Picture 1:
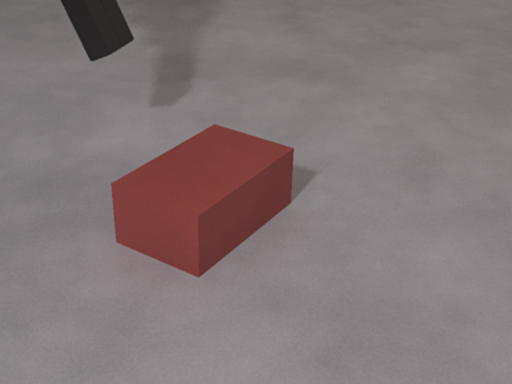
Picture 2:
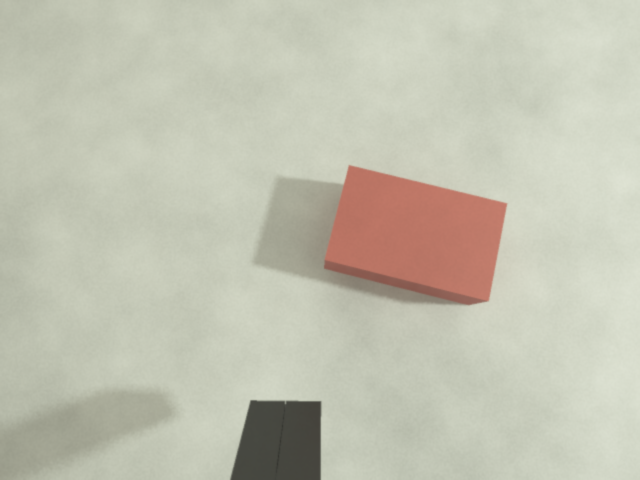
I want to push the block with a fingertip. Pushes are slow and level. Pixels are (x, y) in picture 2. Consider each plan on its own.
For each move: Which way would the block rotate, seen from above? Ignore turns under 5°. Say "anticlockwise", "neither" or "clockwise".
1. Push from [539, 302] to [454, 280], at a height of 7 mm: clockwise
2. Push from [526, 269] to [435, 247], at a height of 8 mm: neither
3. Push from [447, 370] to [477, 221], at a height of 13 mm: anticlockwise
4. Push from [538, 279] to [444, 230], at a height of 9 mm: anticlockwise
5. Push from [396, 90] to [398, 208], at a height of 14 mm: anticlockwise
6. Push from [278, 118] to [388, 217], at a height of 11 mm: neither
